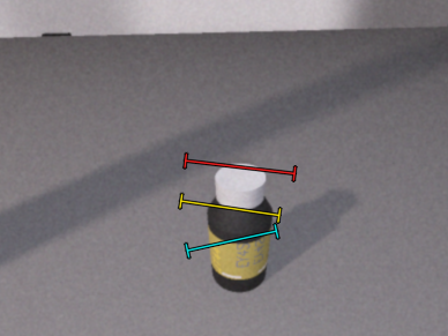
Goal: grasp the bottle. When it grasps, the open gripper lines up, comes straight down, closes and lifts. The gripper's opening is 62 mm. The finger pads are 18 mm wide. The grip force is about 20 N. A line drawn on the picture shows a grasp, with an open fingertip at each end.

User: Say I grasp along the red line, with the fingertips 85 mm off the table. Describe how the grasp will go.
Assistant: The fingers miss it, and close on air.
